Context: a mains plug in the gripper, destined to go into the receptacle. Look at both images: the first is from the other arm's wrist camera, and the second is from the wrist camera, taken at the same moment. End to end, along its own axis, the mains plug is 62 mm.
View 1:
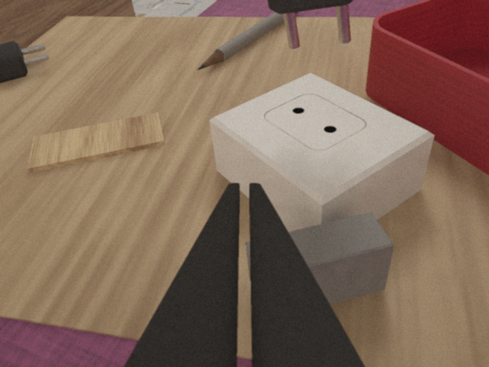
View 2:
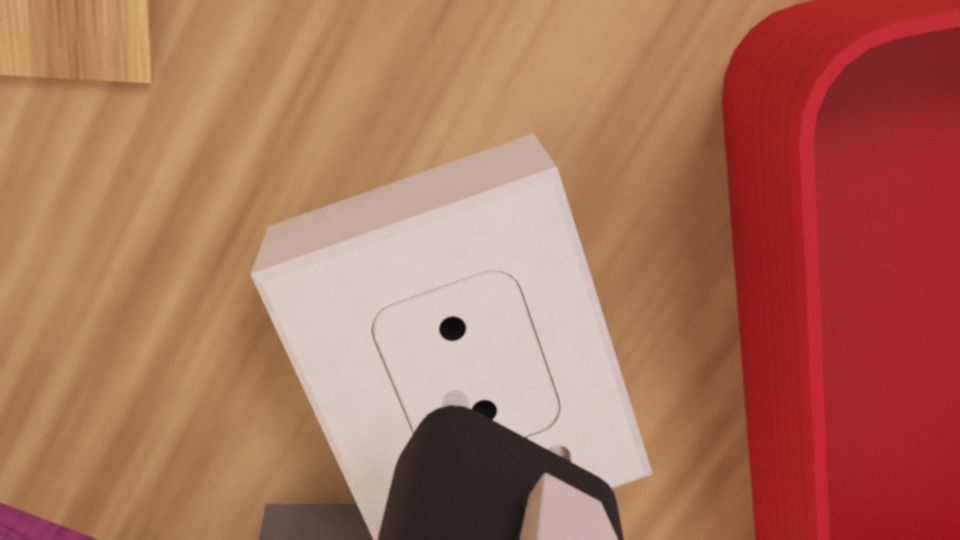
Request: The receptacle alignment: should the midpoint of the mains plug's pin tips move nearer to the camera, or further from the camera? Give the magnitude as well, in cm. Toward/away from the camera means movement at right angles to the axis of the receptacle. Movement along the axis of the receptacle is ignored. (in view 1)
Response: Nearer, 0.6 cm
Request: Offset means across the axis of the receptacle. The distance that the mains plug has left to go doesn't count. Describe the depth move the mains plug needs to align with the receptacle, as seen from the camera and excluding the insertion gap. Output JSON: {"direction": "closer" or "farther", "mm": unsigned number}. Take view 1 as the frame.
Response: {"direction": "closer", "mm": 6}
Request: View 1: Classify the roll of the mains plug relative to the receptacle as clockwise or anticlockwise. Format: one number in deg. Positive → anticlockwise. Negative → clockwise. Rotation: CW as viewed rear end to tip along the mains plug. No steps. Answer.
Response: 42
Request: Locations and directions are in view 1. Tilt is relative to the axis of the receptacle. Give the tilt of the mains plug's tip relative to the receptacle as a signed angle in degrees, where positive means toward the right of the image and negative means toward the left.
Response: +8°
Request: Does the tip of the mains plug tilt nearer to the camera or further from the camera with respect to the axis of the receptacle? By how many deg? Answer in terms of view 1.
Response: Further, 1°
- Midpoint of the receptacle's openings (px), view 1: (313, 119)
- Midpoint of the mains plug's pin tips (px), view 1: (319, 44)
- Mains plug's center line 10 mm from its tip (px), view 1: (316, 19)
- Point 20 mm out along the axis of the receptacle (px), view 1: (314, 75)
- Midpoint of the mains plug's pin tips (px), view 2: (507, 428)
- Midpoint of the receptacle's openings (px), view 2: (468, 370)
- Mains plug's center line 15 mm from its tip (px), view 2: (506, 477)
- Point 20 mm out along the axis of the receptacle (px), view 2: (478, 423)
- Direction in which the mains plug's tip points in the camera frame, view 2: [0.04, -0.31, 0.95]
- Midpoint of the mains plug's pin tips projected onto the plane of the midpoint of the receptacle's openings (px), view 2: (488, 349)
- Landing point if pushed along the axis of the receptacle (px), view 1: (317, 112)
